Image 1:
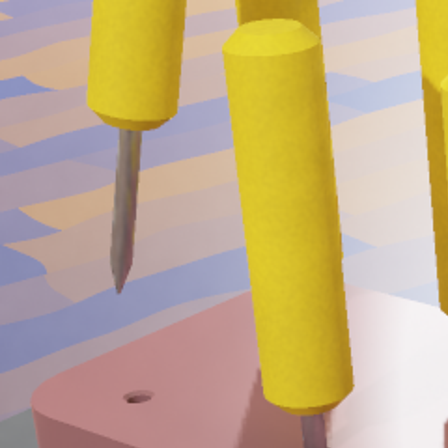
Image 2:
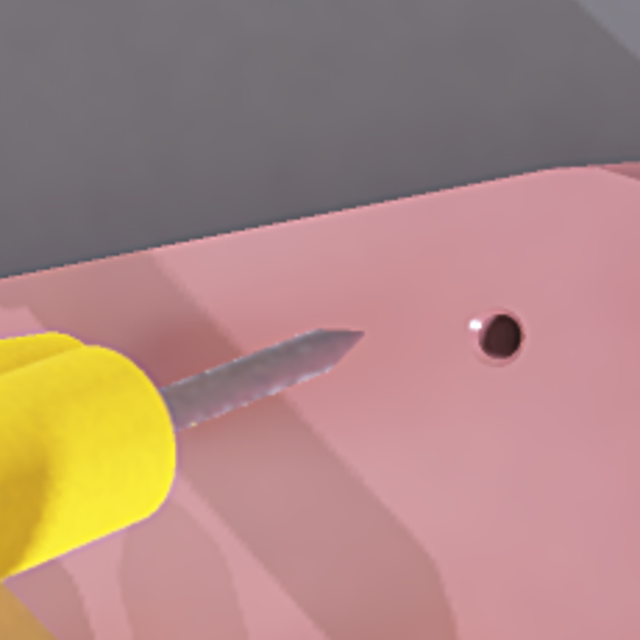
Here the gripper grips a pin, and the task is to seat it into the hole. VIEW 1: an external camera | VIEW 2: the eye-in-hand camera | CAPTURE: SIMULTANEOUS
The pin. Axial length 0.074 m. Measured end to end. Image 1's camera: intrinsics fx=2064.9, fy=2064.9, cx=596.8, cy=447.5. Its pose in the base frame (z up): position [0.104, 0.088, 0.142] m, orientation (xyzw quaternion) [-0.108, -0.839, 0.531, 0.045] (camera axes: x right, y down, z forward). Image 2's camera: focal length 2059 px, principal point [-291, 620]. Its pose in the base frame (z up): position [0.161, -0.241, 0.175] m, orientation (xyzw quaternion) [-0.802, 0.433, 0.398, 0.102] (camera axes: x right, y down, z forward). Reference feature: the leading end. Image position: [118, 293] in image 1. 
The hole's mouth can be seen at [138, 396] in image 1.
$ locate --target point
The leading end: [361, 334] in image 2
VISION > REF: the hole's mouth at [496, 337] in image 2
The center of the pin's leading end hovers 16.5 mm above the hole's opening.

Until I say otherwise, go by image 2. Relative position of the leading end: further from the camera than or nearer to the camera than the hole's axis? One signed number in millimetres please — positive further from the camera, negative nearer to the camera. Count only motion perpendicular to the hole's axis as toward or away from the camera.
1.4
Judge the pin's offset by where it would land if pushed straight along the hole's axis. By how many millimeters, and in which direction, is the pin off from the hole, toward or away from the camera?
1.4 mm away from the camera
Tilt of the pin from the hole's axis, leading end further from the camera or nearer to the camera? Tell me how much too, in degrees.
9° nearer
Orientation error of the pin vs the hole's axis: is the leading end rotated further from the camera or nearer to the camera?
nearer
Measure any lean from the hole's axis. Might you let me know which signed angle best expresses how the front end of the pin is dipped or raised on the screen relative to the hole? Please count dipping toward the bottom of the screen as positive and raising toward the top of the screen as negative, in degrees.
-8°
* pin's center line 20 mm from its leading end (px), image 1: [129, 152]
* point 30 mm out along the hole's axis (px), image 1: [108, 192]
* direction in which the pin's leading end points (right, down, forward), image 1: [-0.16, 0.90, 0.41]
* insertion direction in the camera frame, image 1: [0.04, 0.90, 0.43]
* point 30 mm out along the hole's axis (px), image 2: [279, 378]
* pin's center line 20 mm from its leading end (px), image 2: [170, 409]
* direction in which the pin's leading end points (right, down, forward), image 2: [0.79, -0.32, 0.53]
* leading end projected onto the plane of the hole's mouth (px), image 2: [474, 314]
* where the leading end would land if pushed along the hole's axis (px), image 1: [135, 403]
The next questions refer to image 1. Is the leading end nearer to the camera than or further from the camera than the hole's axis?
nearer
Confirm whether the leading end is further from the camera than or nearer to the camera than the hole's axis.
nearer
